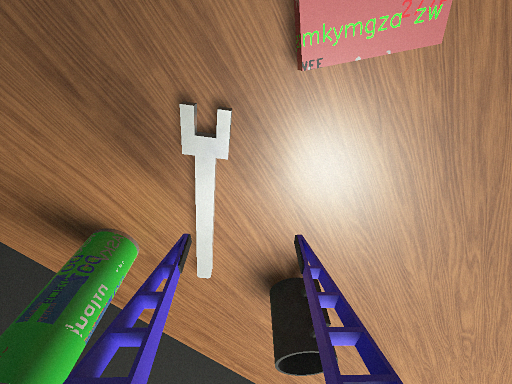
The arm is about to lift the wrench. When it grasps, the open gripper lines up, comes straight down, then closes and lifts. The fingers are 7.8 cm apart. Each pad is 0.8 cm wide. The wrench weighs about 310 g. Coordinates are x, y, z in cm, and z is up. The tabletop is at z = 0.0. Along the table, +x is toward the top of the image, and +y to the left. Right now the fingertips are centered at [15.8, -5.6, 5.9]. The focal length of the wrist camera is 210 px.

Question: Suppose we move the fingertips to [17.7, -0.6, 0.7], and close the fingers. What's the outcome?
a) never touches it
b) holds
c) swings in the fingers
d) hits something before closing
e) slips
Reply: b

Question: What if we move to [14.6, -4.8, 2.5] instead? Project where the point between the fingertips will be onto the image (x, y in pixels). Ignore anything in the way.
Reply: [236, 220]

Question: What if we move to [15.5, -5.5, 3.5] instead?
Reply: [242, 219]

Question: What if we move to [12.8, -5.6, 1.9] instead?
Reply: [245, 230]

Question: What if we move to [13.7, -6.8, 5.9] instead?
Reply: [258, 256]

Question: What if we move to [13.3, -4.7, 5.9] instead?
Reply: [233, 260]

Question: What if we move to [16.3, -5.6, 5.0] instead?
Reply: [243, 224]

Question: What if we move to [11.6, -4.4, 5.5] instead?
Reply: [231, 268]

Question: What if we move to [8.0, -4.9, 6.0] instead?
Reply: [238, 297]
